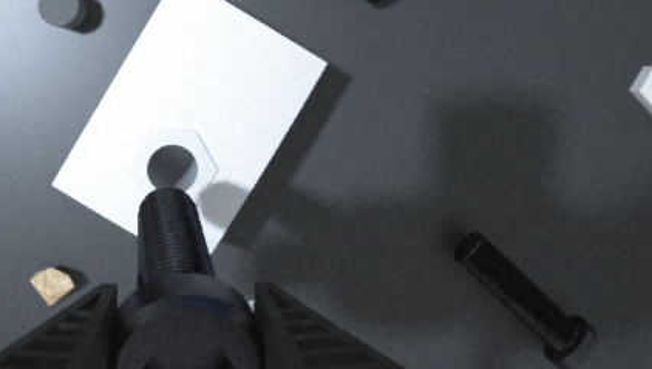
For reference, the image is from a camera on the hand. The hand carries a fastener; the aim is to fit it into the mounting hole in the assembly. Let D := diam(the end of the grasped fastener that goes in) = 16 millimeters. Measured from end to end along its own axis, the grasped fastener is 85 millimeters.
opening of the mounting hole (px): (172, 169)
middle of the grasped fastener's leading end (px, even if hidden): (167, 213)
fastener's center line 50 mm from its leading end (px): (176, 285)
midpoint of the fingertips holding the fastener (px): (185, 311)
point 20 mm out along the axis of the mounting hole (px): (171, 180)
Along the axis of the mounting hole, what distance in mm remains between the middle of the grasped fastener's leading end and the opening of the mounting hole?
Unclear from nearly end-on: probably 36 to 60 mm. A side view would settle it.
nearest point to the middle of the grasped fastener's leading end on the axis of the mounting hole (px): (170, 194)
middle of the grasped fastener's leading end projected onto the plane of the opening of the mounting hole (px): (170, 185)
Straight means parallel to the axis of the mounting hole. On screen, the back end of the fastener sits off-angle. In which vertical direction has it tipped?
Down
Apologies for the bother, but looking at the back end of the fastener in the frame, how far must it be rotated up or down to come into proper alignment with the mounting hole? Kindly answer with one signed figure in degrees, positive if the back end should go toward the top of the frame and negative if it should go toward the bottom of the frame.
+4.0°
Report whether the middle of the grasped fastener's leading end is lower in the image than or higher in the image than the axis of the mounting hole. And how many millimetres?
lower, 5 mm
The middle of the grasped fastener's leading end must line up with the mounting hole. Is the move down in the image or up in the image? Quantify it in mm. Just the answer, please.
up, 5 mm
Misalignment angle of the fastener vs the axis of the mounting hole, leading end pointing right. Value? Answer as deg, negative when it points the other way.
-3.4
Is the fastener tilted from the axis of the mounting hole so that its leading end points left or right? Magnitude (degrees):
left, 3.4°
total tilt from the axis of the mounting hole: 5.2°
